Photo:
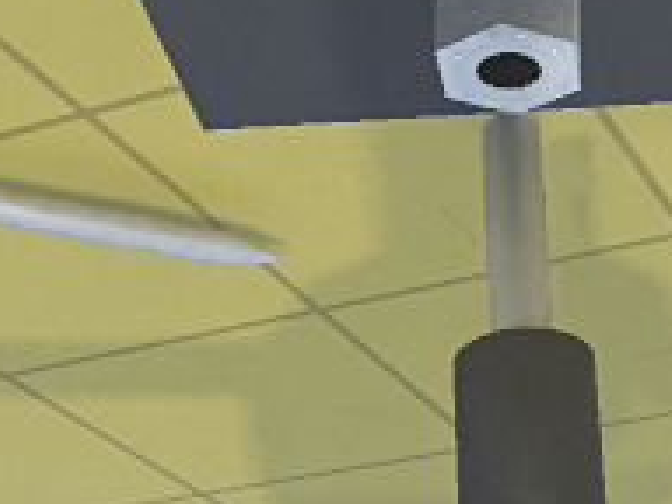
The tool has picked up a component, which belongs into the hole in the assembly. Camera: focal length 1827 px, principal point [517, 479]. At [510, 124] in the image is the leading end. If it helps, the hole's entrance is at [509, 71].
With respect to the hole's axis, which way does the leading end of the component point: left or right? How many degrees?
left, 2.7 degrees
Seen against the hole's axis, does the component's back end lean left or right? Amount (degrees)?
right, 2.7 degrees
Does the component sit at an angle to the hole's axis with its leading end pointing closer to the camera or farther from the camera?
farther
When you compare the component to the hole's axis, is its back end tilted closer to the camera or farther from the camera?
closer
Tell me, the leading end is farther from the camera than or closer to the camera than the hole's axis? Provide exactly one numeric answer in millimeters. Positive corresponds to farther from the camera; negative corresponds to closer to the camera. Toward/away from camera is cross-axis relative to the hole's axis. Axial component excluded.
0
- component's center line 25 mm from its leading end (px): [530, 464]
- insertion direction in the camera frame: [0.00, -0.93, 0.37]
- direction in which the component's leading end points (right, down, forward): [-0.05, -0.90, 0.42]
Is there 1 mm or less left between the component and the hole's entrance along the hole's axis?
no
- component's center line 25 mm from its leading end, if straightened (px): [510, 475]
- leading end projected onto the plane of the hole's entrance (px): [510, 69]
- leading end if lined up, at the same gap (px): [509, 125]
